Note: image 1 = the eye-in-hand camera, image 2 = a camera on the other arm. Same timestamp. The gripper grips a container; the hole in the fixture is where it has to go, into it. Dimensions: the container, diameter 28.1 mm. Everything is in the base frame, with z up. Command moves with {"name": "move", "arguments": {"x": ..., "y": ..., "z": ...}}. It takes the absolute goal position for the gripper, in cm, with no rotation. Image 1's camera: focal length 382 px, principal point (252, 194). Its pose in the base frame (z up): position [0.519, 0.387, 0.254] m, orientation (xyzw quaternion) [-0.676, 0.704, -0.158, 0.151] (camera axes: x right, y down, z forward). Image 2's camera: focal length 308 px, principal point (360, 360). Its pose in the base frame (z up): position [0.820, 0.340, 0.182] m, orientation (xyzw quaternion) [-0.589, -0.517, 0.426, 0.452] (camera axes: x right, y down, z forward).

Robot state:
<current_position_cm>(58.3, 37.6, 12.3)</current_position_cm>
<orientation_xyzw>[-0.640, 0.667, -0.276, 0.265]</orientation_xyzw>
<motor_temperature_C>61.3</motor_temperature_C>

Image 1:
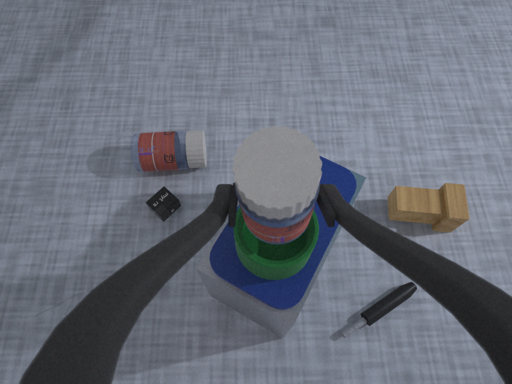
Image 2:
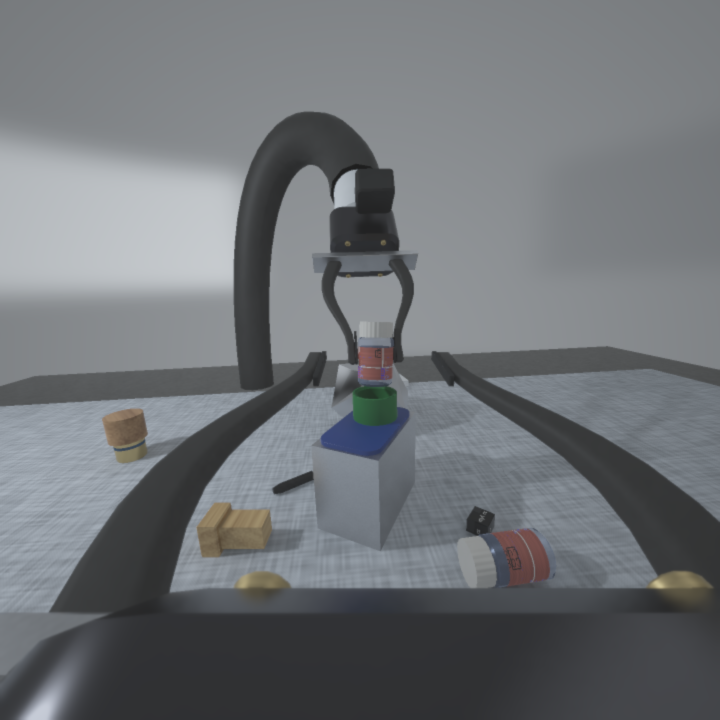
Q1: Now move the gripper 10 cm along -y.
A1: {"name": "move", "arguments": {"x": 58.3, "y": 27.6, "z": 12.3}}
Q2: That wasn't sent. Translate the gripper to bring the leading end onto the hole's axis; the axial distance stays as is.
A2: {"name": "move", "arguments": {"x": 58.0, "y": 37.6, "z": 12.3}}
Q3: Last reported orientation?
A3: [-0.640, 0.667, -0.276, 0.265]
